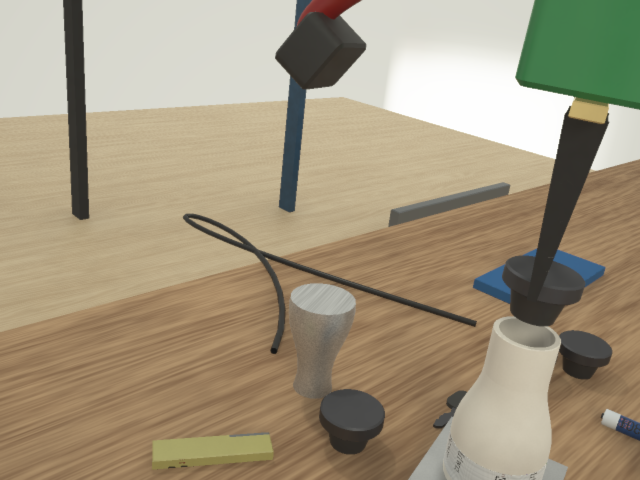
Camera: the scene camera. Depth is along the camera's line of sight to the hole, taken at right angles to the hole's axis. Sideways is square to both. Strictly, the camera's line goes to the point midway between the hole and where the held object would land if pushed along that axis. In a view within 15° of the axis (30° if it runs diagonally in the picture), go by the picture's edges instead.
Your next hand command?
Swing the gripped bung's rear end 2 deg toward the camera, pivoting on its bottom. Move the gripped bung 1.1 mm toward the camera. Then slide it straight in.
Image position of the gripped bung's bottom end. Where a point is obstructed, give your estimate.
[531, 315]
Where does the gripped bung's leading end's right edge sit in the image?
[553, 322]
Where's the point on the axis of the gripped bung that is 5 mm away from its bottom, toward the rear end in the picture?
[534, 306]
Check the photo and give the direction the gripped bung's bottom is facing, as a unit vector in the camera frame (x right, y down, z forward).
[-0.15, 0.92, 0.35]
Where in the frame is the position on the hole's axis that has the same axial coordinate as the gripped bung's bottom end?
[531, 316]
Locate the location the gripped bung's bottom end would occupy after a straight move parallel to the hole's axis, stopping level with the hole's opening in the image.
[527, 331]
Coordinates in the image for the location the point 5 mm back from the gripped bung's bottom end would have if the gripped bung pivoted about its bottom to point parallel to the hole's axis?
[534, 306]
